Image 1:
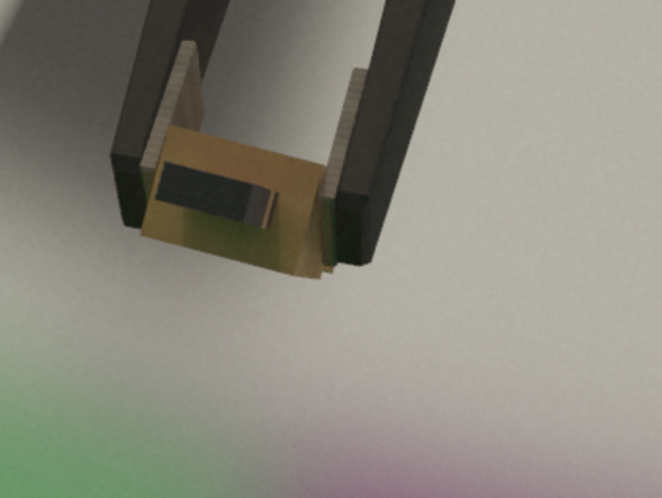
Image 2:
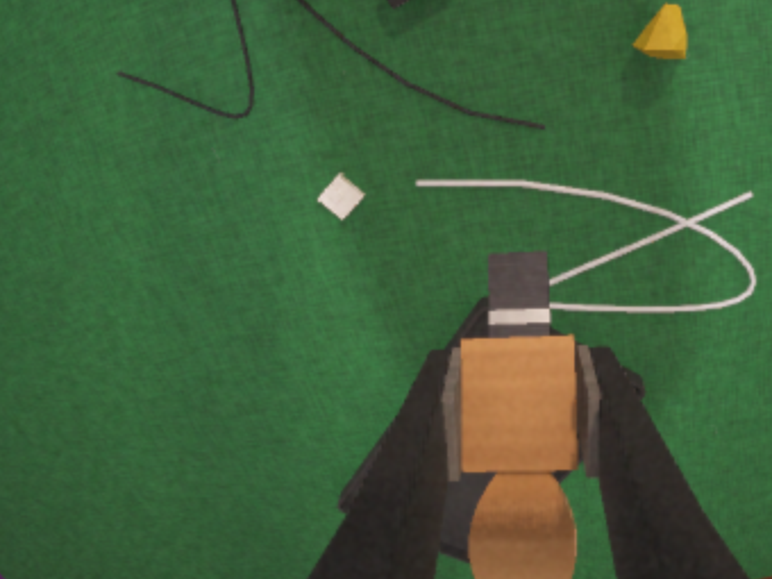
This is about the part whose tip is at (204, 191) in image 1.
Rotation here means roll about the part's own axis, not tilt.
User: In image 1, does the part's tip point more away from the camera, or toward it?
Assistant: Toward
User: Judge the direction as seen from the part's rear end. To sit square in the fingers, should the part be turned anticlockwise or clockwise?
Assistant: Clockwise
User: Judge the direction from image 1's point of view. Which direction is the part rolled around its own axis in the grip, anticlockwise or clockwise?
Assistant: Clockwise
